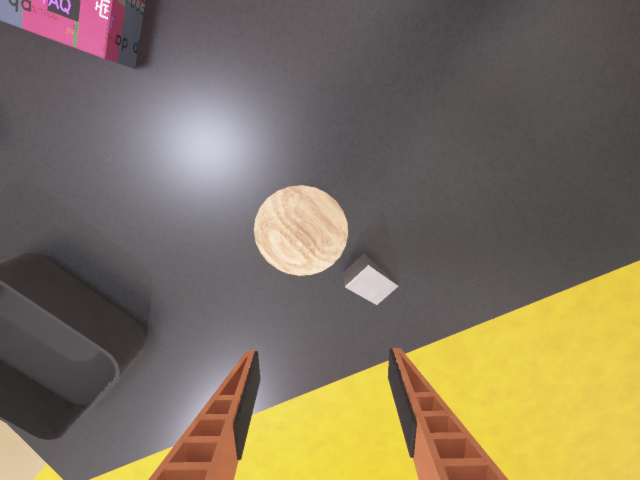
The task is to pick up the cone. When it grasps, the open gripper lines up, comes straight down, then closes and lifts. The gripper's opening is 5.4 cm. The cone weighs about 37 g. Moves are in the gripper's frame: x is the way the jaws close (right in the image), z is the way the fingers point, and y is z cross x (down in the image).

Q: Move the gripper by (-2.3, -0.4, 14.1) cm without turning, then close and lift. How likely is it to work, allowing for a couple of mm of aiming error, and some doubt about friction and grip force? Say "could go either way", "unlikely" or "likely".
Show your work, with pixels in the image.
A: Open fingertips: (260, 246) and (326, 245)
Their height above the table: 2.0 cm
Way in: clear.
The fingers overlap it by 1.3 cm from their tips.
They meet a corner or a slope.
That's too steep for friction to hold.
Answer: unlikely

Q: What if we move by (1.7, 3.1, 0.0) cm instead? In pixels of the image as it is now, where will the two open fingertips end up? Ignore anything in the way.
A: (301, 422) and (422, 420)

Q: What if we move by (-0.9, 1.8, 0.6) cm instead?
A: (245, 388) and (364, 387)
